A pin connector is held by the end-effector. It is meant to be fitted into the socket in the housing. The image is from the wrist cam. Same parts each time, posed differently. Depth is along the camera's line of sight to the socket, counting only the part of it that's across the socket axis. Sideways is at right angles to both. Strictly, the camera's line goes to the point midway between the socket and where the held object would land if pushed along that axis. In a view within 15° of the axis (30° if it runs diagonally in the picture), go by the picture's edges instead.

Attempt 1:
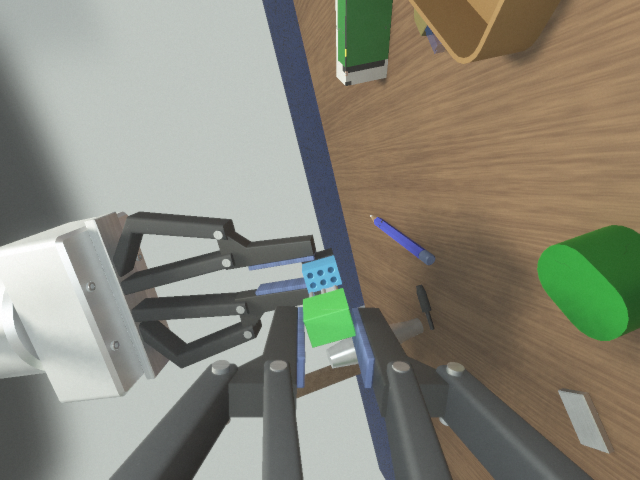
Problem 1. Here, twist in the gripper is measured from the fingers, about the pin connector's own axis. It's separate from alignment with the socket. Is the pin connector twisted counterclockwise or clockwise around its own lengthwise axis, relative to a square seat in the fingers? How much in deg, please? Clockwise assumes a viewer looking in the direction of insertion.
counterclockwise, 18.3°

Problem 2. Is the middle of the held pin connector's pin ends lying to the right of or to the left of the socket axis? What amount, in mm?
0.0 mm

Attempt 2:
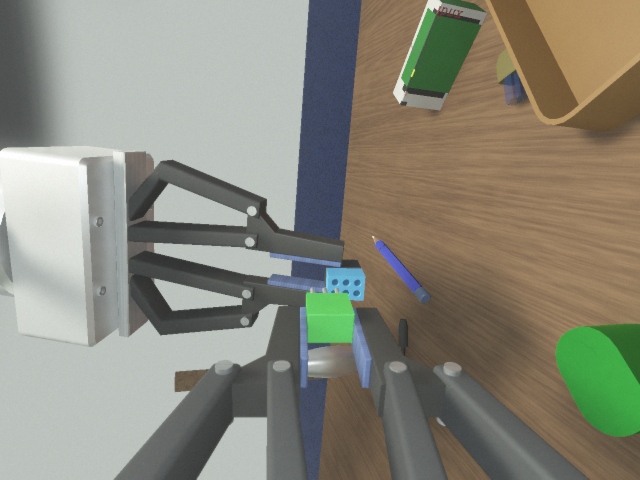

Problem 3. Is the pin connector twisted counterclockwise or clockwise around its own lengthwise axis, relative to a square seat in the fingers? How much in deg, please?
0.0°

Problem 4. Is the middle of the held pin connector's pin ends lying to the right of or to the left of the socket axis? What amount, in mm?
left, 9.9 mm

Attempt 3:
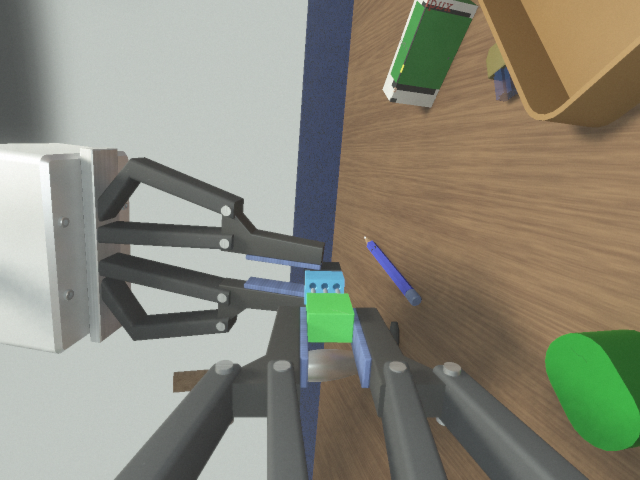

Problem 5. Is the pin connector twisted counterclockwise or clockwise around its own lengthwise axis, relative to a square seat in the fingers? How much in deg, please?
0.0°

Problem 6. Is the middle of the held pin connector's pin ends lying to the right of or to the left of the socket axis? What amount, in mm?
0.0 mm

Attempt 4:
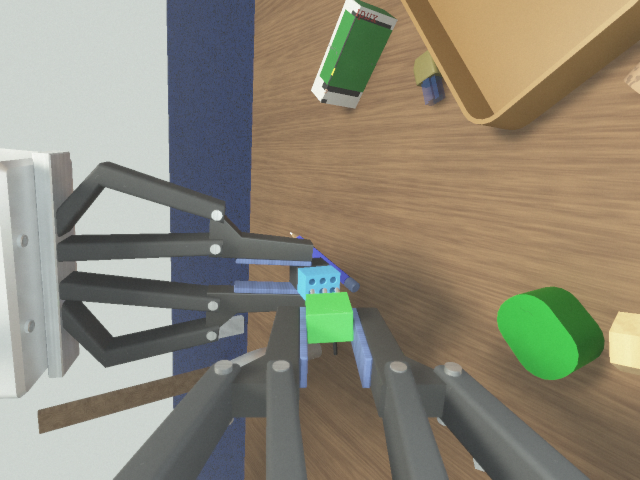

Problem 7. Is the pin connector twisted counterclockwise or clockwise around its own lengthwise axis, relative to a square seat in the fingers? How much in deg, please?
counterclockwise, 4.5°

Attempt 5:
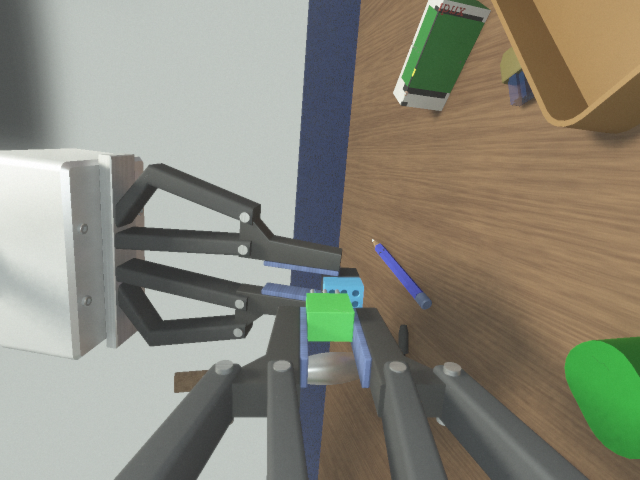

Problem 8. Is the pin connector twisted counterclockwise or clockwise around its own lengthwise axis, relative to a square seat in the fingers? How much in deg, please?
0.0°

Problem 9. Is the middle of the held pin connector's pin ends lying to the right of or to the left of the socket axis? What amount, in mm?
left, 7.8 mm
